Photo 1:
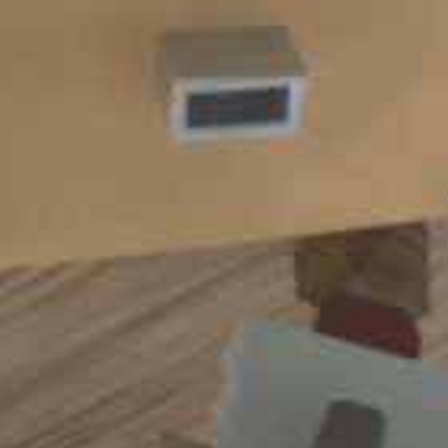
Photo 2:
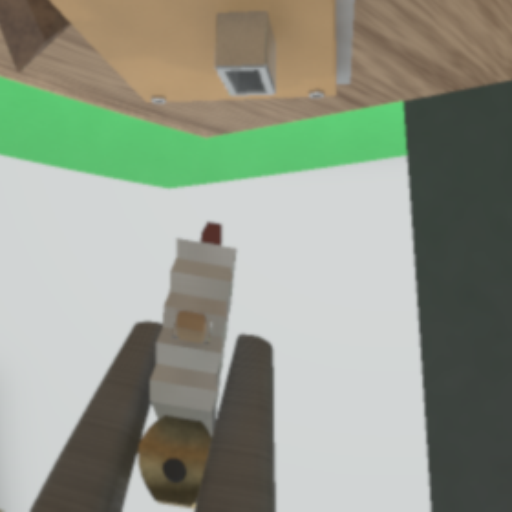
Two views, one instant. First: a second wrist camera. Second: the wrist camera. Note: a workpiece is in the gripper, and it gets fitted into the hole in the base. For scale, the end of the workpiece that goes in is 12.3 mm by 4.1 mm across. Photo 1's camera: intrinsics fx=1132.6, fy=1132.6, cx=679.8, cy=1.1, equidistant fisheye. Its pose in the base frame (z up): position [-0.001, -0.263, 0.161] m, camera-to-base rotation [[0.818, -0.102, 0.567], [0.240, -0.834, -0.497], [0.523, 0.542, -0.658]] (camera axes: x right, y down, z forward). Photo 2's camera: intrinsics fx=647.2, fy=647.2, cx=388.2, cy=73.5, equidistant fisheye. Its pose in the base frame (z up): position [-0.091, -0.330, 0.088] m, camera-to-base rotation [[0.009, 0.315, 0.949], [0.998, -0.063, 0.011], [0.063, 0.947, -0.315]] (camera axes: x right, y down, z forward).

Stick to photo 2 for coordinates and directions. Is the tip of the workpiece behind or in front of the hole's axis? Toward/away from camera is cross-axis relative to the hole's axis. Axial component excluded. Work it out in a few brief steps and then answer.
Photo 2: leading end at [214, 232], hole at [247, 82]
Photo 1: leading end at [368, 305], hole at [239, 109]
Let g be the gap along the axis, d the offset away from photo 2's camera, and s the offset to the right in photo 2
s ≈ -6.9 mm
In photo 2 it looks 30.5 mm out along the axis: 0.95 g + 0.31 d + 0.01 s = 30.5
In photo 1 it looks 5.0 mm across the axis (right is positive): 0.85 d + 0.53 s = 5.0
Solving: g = 28.9 mm, d = 10.2 mm
Answer: behind
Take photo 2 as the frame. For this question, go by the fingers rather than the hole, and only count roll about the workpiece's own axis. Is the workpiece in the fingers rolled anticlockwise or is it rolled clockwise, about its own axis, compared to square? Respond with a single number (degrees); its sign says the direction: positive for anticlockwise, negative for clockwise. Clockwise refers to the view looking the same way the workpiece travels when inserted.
-16
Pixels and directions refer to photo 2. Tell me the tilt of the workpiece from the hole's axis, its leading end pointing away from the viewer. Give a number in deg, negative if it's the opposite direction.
23
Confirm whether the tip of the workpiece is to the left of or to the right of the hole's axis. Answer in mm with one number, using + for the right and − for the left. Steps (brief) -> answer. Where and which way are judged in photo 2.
Leading end at [214, 232], hole at [247, 82]
Gap along the axis ≈ 28.8 mm
Pushed straight in, it lands at [213, 96]
Its miss has a component of 33.0 px to the left
Scale that way ≈ 4.81 px/mm
Offset = 33.0 / 4.81 = 6.9 mm
Answer: -6.9
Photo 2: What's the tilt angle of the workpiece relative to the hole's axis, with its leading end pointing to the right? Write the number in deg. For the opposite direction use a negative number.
9
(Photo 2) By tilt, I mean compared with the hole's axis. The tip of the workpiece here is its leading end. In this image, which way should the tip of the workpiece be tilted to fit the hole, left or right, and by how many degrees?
Left, 9 degrees
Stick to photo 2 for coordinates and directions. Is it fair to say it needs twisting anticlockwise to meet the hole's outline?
Yes
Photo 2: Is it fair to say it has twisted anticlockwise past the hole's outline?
No
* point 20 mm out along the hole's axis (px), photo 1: [282, 213]
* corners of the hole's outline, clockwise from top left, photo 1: [189, 95], [292, 88], [287, 123], [186, 131]
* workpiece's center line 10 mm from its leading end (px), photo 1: [362, 373]
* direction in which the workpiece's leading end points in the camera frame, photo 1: [-0.12, -0.59, 0.80]
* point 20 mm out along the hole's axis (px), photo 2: [247, 182]
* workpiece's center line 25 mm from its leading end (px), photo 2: [195, 348]
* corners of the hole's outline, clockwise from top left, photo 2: [227, 71], [257, 70], [265, 92], [238, 93]
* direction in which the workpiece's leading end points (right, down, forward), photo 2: [0.01, -0.74, 0.68]
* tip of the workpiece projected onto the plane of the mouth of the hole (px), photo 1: [296, 153]
